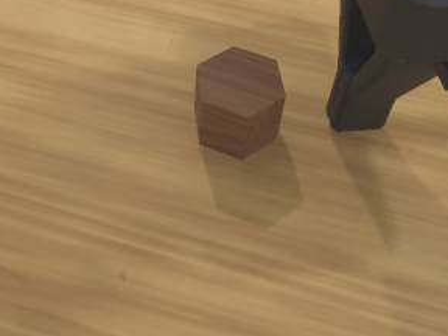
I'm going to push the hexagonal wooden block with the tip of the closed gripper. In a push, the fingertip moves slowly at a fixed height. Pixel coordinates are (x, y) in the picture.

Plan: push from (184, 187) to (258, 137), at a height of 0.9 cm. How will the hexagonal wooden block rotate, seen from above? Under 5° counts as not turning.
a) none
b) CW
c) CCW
c
